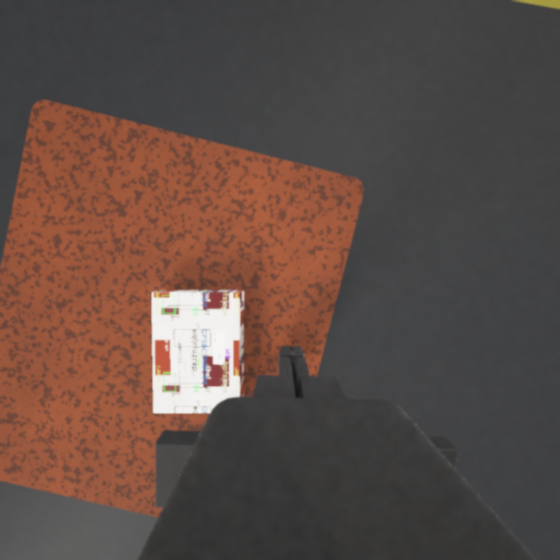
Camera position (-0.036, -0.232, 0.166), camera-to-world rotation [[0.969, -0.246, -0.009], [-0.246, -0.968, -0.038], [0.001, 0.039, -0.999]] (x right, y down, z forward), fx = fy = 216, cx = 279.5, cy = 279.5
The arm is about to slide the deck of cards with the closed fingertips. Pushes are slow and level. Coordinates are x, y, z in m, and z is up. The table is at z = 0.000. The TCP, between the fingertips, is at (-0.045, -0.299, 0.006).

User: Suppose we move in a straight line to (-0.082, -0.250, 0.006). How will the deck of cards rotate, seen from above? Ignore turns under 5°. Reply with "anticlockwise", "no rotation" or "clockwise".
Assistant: anticlockwise

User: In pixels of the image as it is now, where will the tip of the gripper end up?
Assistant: (226, 309)

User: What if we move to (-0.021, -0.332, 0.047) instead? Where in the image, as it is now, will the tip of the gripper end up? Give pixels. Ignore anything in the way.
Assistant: (350, 437)

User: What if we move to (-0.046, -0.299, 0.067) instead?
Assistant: (293, 414)

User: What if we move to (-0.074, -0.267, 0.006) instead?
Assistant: (241, 329)
